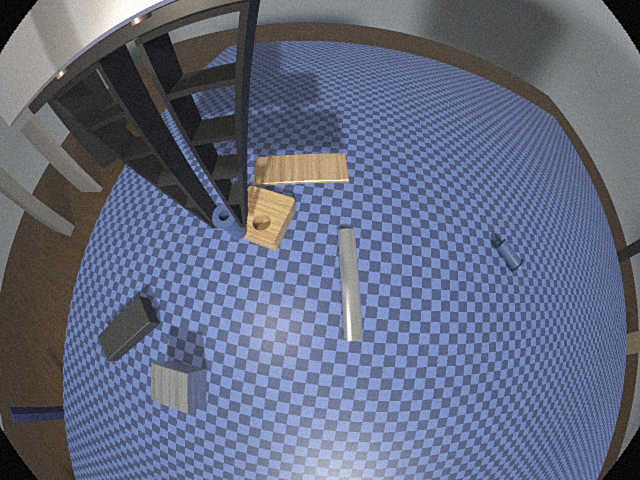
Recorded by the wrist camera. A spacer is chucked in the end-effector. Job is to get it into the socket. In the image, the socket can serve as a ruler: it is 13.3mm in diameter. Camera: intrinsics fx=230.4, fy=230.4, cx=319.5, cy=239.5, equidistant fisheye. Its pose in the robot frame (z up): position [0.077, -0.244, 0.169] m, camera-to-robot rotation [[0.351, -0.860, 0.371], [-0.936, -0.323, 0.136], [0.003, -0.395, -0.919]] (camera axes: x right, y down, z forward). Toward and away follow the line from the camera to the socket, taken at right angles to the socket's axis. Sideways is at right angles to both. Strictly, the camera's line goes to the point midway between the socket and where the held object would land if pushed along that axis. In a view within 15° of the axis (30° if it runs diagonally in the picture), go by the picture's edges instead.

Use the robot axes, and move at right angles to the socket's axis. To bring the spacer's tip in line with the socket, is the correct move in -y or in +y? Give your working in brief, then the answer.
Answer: Move right ≈ 17.0 mm, along [0.82, -0.57, 0.00]
Move away from the camera ≈ -2.7 mm, along [0.57, 0.82, 0.00]
y: 17.0 × -0.57 + -2.7 × 0.82 = -11.9 mm
Answer: -y

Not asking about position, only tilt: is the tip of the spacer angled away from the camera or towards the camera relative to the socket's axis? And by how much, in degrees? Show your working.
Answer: Tip at [239, 231]
20 mm back along its center line: [228, 220]
If it were straight, that would be at [229, 217]
The difference has a component of 2.1 px towards the camera
At about 1.29 px/mm, that's 2.1 / 1.29 = 1.6 mm
Its rear end leans asin(1.6 / 20) = 5° that way, so its tip points away from the camera
Answer: away, 5°

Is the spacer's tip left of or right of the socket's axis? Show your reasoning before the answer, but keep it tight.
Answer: Tip at [239, 231], socket at [261, 222]
Gap along the axis ≈ 0.8 mm
Pushed straight in, it lands at [239, 231]
Its miss has a component of 24.0 px left
Scale that way ≈ 1.41 px/mm
Offset = 24.0 / 1.41 = 17.0 mm
Answer: left

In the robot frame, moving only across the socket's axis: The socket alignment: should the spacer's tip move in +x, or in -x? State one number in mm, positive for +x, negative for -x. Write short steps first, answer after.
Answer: Move right ≈ 17.0 mm, along [0.82, -0.57, 0.00]
Move away from the camera ≈ -2.7 mm, along [0.57, 0.82, 0.00]
x: 17.0 × 0.82 + -2.7 × 0.57 = 12.4 mm
Answer: 12.4

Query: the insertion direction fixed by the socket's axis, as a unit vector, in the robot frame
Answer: [0.00, 0.00, -1.00]

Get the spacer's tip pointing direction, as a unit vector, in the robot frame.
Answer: [0.10, 0.03, -0.99]

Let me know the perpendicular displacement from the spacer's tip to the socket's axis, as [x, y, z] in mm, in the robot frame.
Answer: [12.4, -11.9, 0.0]

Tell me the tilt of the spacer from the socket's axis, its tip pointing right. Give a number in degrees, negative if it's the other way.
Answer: 4

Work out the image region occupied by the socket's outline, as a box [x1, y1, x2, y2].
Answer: [252, 213, 270, 230]

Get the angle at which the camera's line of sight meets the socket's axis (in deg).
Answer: 31°

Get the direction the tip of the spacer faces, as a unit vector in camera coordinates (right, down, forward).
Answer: [0.00, 0.30, 0.95]
